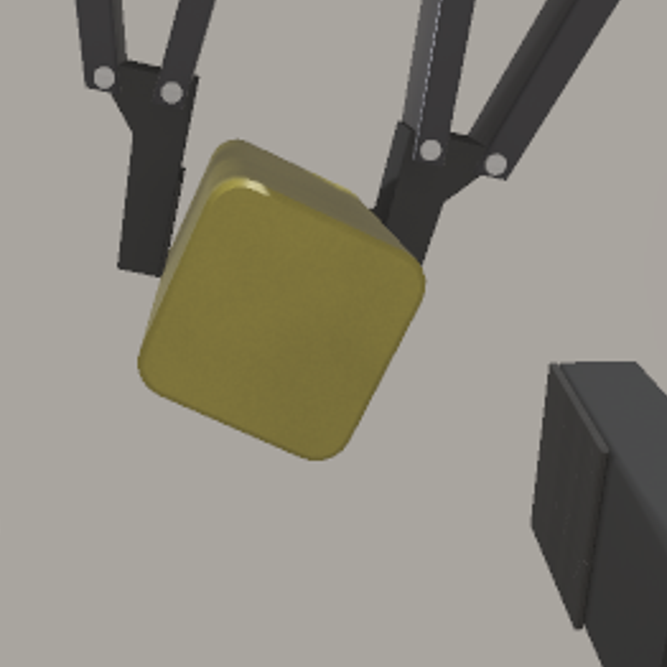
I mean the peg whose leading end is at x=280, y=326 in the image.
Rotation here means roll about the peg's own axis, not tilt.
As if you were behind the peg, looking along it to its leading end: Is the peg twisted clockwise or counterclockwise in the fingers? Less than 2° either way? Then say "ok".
counterclockwise

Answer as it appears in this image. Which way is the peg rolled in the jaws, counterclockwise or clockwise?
clockwise

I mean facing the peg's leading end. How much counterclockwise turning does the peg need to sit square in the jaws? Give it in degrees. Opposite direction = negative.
12.5

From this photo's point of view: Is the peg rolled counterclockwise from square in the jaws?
no
